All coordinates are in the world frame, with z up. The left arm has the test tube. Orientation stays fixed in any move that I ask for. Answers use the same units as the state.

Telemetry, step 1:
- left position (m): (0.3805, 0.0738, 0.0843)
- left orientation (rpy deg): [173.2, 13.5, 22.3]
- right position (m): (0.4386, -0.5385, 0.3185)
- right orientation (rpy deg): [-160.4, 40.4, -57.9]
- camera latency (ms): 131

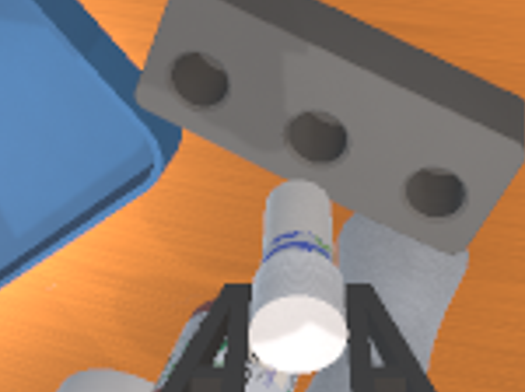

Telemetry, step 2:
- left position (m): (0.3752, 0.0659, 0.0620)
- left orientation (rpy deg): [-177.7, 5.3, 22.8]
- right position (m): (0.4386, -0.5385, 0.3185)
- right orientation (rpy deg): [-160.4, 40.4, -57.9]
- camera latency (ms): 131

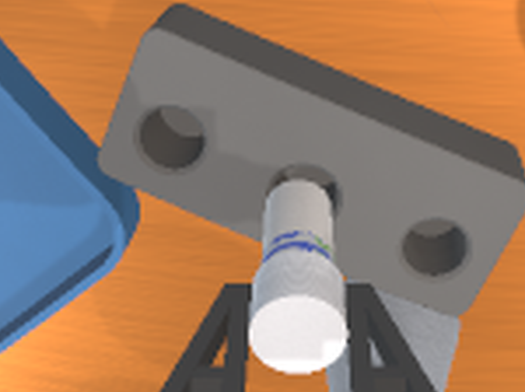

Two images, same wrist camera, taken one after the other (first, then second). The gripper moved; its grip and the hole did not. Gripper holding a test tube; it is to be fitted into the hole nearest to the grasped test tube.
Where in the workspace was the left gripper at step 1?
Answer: (0.3805, 0.0738, 0.0843)
